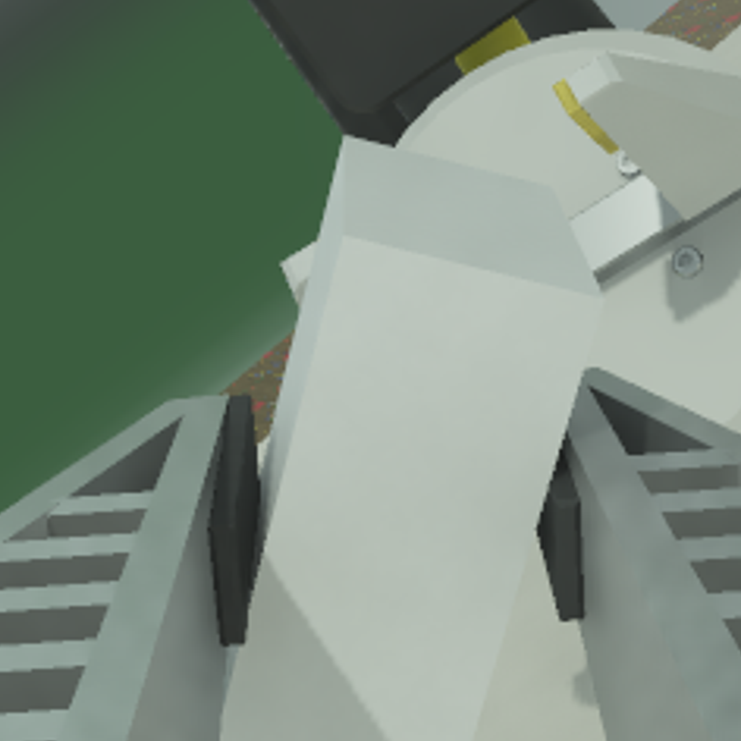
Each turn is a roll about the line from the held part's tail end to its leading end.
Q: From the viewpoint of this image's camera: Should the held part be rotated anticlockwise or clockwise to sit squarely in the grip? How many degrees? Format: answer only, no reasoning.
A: anticlockwise, 18°

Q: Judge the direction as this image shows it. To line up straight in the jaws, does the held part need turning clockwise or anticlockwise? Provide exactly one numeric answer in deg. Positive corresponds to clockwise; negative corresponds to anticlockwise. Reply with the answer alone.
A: -18

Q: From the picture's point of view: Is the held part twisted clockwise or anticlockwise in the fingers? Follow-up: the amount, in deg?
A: clockwise, 18°
